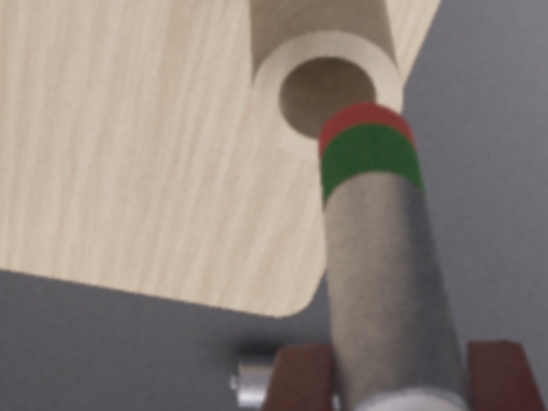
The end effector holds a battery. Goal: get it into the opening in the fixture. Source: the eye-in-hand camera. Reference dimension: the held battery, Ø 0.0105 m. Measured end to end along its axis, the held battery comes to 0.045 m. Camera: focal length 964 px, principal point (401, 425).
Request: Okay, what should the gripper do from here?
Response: Swing the battery's back end 8° to the far side, pivoting on its leading end. Move the battery 4 mm left and 1 mm to the far side. Then push it straight in.
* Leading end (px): (365, 146)
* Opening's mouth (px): (328, 100)
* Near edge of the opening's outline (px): (321, 56)
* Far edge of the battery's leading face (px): (370, 186)
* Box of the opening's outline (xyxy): [278, 56, 377, 141]
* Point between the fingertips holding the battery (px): (400, 356)
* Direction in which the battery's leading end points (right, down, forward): [-0.10, -0.71, 0.70]
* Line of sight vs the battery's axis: 30°
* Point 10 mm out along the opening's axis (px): (334, 156)
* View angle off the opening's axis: 35°
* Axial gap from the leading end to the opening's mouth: 10 mm
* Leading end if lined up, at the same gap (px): (333, 155)
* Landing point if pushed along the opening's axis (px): (358, 91)
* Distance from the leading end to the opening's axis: 4 mm
